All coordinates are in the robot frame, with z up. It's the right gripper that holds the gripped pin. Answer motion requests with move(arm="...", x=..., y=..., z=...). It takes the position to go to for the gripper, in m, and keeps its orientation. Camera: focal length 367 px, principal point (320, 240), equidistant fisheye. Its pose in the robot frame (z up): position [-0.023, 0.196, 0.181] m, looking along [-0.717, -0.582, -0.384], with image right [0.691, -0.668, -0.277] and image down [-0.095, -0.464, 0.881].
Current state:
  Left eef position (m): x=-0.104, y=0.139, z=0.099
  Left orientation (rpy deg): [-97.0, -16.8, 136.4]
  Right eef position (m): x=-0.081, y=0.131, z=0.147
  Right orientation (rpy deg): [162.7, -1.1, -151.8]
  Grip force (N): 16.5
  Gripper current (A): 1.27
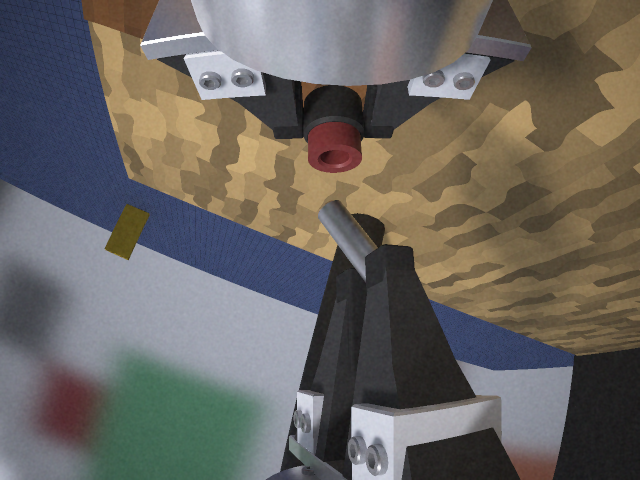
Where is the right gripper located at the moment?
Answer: x=-0.081, y=0.131, z=0.147

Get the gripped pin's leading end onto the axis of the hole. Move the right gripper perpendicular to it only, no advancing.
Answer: move(arm="right", x=-0.083, y=0.126, z=0.146)
